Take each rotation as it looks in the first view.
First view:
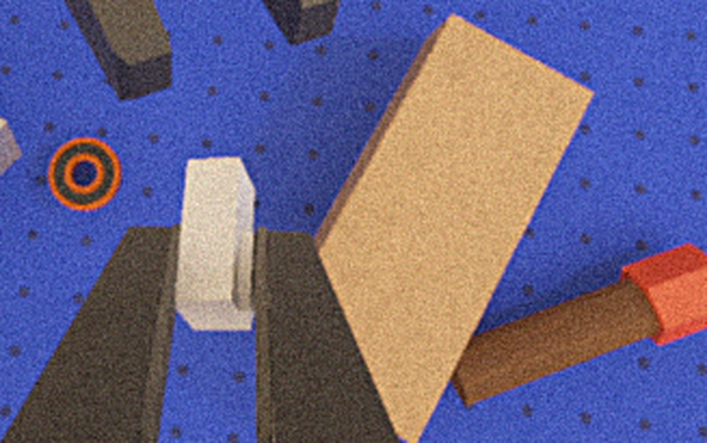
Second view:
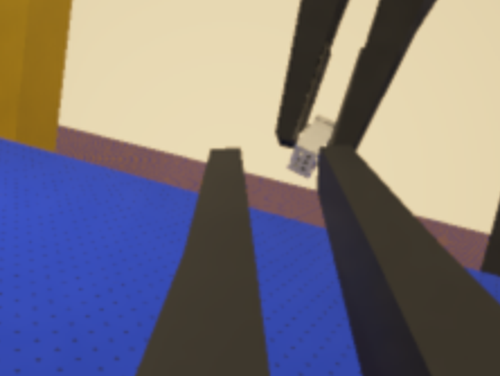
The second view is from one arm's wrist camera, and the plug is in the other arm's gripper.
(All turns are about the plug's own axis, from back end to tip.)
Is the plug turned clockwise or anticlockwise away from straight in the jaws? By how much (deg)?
Anticlockwise, 14°
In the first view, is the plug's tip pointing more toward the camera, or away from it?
Away
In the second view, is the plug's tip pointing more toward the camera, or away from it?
Toward
